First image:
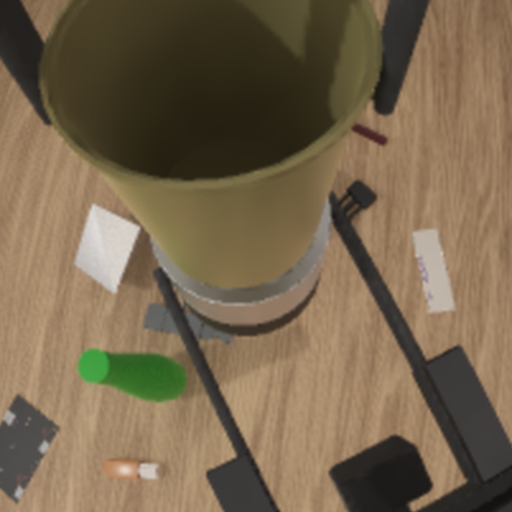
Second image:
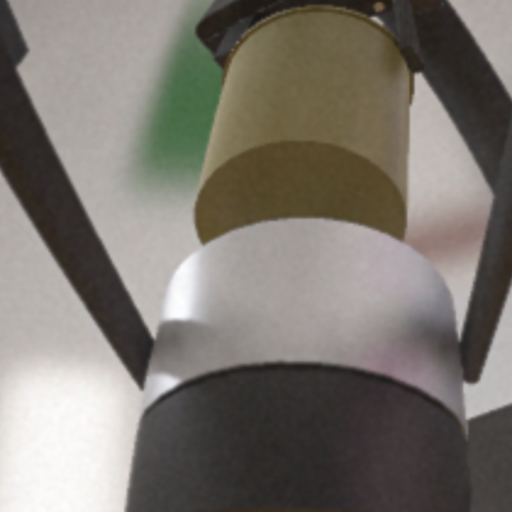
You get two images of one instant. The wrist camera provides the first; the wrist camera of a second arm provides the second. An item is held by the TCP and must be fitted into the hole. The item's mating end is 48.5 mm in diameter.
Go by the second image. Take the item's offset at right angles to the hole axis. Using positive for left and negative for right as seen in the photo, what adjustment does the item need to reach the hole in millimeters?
-4 mm
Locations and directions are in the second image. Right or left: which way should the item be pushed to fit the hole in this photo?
It should be pushed to the right.
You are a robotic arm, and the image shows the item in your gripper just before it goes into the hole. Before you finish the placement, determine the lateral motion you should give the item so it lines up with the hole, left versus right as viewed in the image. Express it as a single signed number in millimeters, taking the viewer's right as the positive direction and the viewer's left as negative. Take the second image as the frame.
+4 mm
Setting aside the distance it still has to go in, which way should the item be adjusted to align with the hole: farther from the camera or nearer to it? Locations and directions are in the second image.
Farther
